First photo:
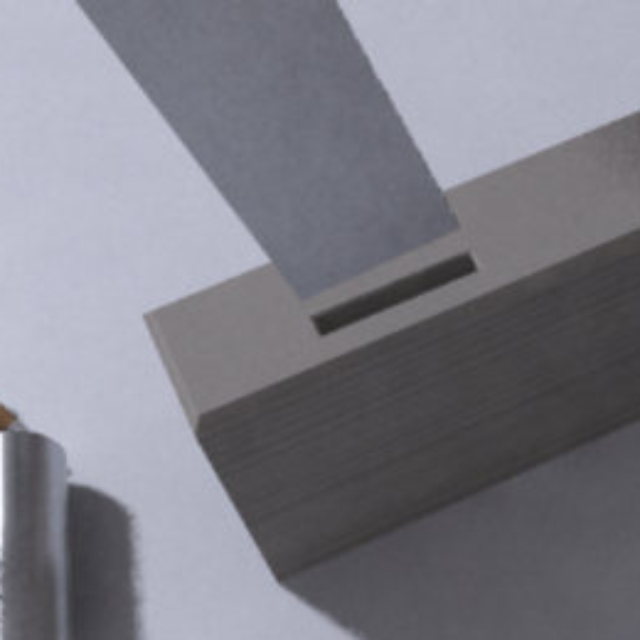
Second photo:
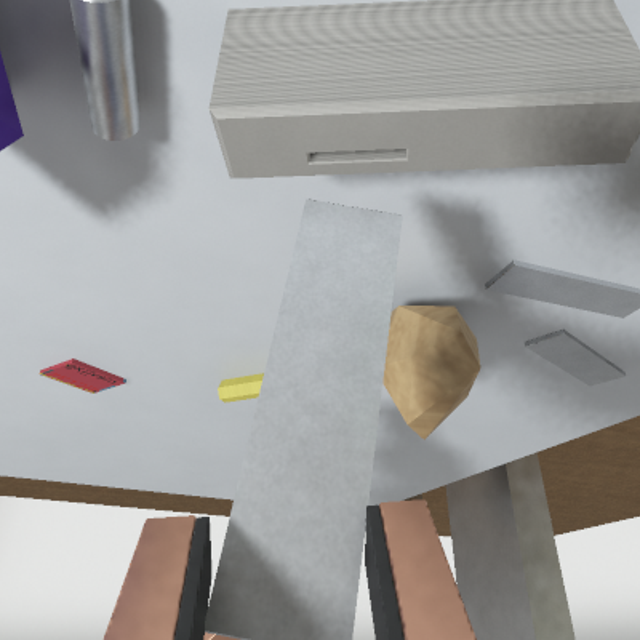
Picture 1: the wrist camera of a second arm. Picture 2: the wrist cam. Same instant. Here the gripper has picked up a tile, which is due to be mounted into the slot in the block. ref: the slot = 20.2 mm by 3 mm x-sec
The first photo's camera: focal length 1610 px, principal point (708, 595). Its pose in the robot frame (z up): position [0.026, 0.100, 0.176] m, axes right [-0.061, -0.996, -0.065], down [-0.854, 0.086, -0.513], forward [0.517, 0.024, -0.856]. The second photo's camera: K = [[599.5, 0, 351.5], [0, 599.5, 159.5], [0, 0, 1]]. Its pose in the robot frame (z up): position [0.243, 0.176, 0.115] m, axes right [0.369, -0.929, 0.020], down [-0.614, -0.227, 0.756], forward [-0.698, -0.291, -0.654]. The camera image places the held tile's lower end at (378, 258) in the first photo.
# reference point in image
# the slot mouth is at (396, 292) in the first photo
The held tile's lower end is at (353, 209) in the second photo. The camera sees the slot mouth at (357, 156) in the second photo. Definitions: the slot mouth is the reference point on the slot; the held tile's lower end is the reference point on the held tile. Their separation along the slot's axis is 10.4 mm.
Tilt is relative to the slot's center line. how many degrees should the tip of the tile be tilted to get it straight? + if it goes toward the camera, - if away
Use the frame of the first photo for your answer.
+4°
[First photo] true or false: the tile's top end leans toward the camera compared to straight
true
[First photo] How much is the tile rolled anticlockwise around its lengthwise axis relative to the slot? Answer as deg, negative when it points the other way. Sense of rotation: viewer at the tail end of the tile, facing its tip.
-7
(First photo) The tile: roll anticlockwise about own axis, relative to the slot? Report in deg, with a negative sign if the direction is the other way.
-7
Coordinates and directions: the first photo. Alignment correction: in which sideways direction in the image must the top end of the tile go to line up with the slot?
Right
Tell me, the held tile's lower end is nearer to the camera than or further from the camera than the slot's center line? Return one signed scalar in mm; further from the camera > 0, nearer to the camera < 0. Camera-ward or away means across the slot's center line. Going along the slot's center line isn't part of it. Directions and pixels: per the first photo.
-4
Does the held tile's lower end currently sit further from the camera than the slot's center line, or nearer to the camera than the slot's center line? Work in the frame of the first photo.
nearer
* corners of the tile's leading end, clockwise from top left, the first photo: (297, 286), (455, 214), (461, 229), (302, 302)
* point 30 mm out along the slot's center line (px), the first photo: (329, 95)
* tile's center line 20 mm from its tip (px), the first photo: (303, 142)
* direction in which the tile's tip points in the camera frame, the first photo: [0.19, 0.40, 0.90]
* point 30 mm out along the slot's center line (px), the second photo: (362, 286)
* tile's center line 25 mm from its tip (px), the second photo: (332, 328)
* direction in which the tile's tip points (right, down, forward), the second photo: [0.15, -0.78, 0.60]
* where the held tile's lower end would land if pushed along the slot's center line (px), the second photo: (352, 169)
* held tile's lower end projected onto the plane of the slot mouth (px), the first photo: (400, 319)
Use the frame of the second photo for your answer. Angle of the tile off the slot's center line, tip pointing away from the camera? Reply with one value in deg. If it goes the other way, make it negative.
-3
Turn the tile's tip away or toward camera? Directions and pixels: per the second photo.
away
